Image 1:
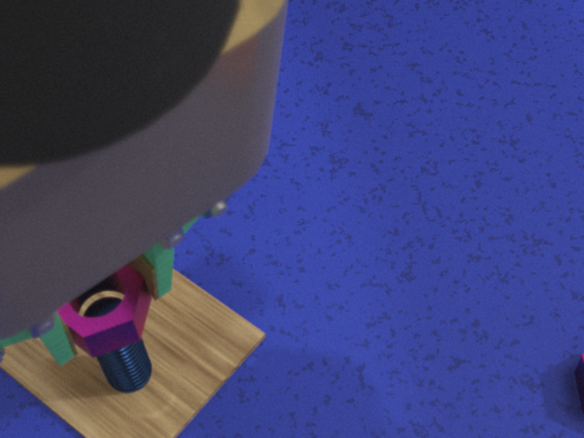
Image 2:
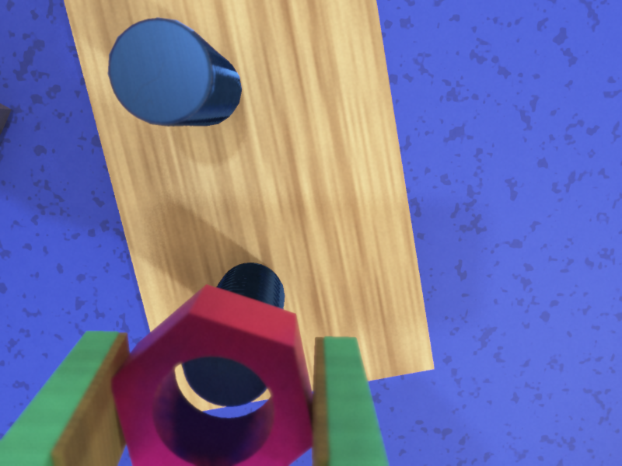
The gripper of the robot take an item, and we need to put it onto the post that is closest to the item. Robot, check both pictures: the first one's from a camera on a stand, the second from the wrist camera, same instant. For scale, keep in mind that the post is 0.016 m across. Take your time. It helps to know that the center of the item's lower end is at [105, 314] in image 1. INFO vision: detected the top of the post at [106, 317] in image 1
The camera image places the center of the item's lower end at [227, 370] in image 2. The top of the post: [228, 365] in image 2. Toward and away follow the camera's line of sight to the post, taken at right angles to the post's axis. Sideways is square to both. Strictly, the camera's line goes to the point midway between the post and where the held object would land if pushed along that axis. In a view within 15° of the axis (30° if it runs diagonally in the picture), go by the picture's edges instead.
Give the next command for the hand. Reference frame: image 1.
It's lined up and straight, so guide it straight on.

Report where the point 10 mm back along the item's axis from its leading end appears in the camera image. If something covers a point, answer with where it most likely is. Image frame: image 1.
[99, 298]

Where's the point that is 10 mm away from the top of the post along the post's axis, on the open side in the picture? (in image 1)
[100, 301]

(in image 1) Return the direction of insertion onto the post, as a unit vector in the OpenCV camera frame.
[0.04, 0.56, 0.83]

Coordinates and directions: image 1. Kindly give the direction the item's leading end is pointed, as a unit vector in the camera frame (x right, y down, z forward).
[0.04, 0.56, 0.83]

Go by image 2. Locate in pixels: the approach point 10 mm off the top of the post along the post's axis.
[219, 394]

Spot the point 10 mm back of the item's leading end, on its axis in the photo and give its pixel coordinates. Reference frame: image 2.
[217, 400]

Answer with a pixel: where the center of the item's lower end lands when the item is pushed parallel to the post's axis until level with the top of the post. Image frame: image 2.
[228, 365]

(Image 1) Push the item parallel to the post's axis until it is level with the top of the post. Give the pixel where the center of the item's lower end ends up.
[106, 317]
